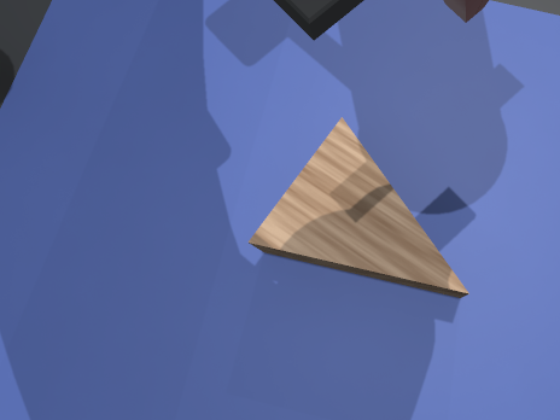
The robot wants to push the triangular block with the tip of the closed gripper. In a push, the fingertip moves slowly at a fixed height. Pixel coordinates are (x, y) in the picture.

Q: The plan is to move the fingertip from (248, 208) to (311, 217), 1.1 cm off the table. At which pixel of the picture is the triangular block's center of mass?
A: (354, 221)

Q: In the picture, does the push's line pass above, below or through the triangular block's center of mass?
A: Through it

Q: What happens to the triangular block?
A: It slides along with almost no turn.
